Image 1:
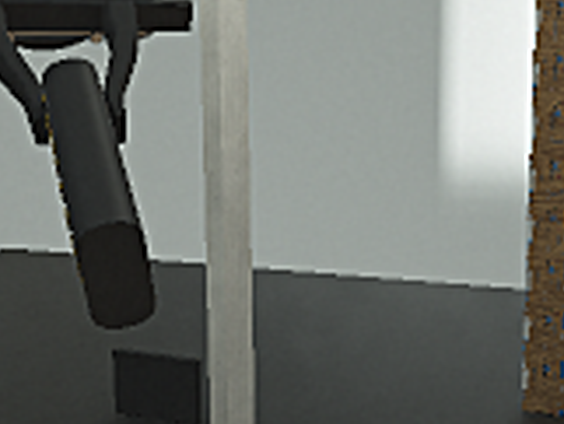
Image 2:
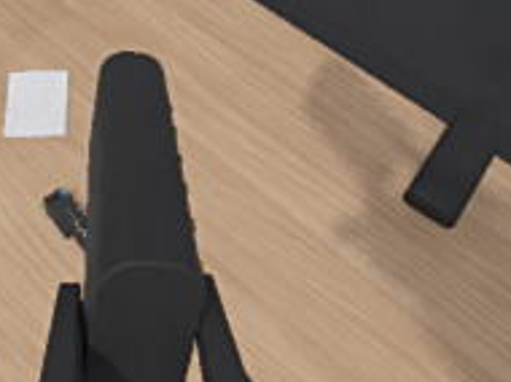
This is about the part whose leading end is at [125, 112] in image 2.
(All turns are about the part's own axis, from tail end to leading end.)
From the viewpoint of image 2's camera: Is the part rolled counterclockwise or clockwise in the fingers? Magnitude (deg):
clockwise, 11°
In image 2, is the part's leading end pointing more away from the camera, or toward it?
away
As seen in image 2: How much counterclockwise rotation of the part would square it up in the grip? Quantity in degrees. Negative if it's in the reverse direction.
11
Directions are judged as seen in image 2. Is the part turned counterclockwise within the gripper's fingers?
no
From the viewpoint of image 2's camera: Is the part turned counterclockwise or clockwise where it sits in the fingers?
clockwise
